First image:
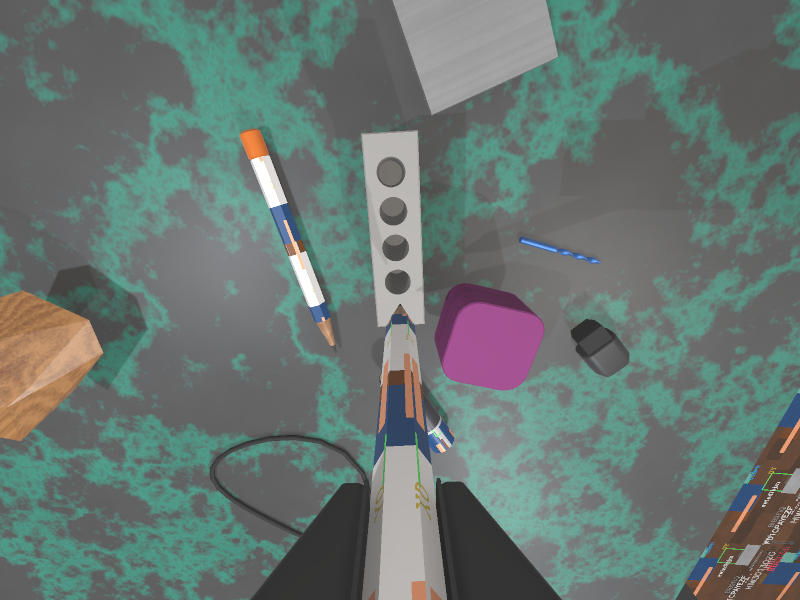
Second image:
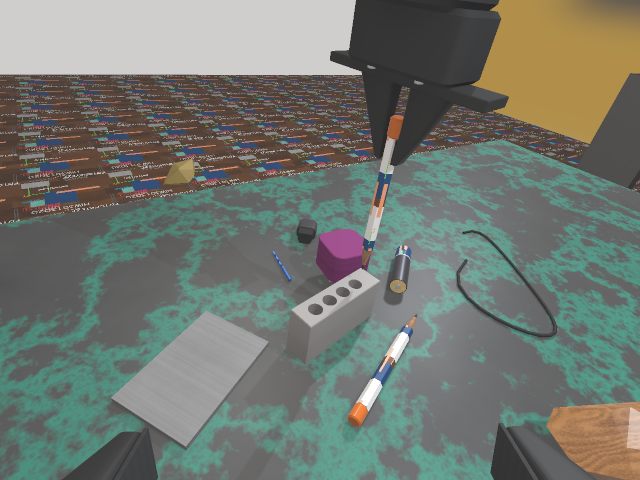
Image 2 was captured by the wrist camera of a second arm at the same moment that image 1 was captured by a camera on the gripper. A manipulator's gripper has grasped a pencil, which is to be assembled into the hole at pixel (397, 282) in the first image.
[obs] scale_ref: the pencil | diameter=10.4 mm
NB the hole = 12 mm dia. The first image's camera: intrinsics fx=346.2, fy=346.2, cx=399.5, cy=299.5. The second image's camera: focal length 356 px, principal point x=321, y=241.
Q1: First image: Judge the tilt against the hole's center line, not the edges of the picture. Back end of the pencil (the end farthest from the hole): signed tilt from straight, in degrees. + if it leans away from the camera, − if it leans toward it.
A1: -2°
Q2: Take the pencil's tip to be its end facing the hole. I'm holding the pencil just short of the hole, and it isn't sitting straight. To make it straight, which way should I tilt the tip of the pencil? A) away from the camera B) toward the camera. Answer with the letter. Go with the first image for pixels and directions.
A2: B
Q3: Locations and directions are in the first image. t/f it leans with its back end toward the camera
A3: true
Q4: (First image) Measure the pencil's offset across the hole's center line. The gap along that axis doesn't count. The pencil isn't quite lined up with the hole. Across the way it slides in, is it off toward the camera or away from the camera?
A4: away
